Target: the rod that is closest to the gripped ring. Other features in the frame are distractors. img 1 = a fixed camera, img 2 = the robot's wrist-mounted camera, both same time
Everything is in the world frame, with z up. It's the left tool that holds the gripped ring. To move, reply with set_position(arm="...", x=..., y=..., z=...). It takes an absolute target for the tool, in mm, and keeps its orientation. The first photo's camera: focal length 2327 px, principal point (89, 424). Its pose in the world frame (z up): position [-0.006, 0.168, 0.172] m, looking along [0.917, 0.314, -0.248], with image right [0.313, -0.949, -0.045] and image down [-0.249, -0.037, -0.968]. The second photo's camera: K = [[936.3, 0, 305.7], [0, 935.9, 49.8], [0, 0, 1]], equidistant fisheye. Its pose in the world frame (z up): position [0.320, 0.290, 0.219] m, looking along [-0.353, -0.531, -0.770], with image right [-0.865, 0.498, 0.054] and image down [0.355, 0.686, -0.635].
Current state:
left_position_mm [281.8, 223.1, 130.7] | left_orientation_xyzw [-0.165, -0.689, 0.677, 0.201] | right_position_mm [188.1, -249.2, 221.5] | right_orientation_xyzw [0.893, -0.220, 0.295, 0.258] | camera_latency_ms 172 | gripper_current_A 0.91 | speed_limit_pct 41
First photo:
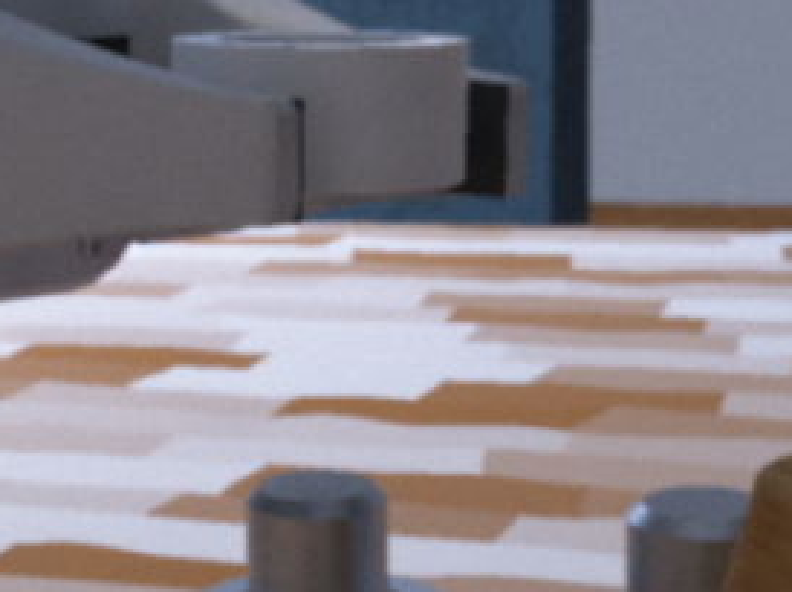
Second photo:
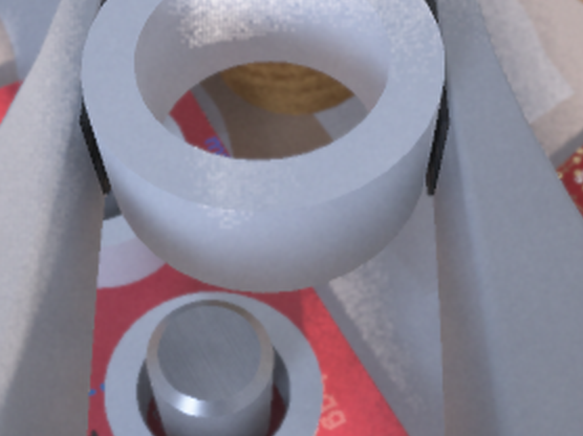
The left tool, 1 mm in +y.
set_position(arm="left", x=281.8, y=224.1, z=130.7)
